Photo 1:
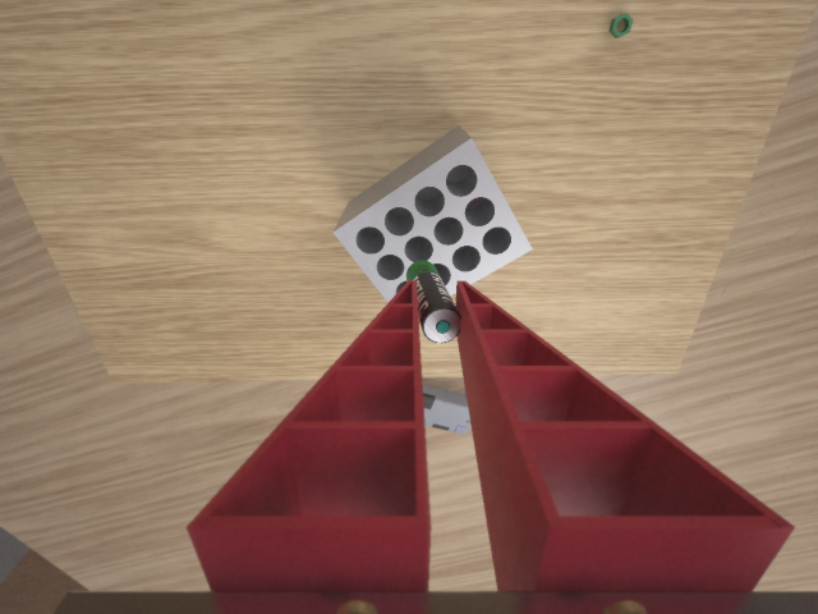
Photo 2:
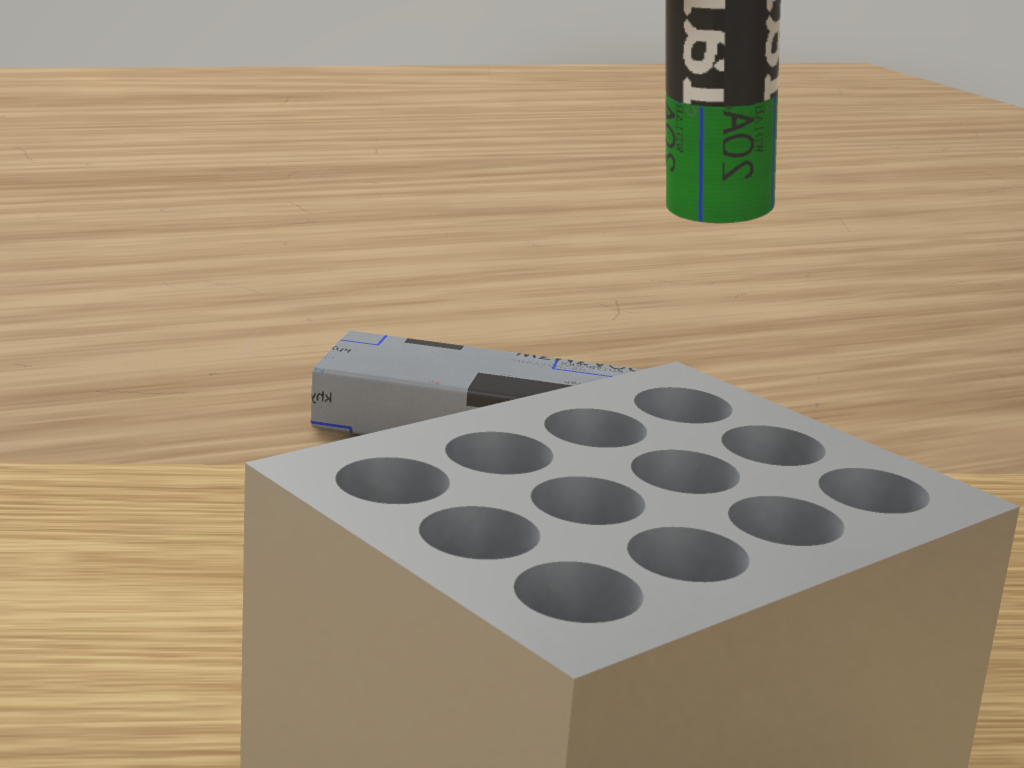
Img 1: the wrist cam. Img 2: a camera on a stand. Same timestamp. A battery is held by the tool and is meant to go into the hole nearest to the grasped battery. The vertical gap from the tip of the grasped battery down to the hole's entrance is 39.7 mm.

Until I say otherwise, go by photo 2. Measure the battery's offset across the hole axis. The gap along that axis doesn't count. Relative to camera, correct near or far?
Far

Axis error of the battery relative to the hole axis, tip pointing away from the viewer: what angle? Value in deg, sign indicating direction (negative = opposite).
6

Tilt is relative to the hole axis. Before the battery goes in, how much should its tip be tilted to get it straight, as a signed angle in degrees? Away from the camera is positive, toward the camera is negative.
-6°

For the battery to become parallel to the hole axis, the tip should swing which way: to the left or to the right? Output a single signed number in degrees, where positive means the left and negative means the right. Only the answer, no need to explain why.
6

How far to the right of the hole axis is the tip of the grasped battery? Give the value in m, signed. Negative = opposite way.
0.0004
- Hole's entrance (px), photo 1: [418, 249]
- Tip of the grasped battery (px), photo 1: [421, 274]
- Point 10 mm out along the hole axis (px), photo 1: [419, 256]
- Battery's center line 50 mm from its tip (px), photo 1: [442, 325]
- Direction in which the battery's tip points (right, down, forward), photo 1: [-0.12, -0.42, 0.90]
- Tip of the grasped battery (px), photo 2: [720, 206]
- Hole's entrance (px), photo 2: [685, 471]
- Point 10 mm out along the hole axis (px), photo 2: [693, 406]
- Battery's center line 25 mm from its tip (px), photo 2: [722, 17]
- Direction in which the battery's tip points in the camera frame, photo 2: [0.04, 0.90, 0.43]
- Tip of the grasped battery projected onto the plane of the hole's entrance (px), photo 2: [687, 480]
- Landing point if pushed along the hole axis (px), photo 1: [419, 243]
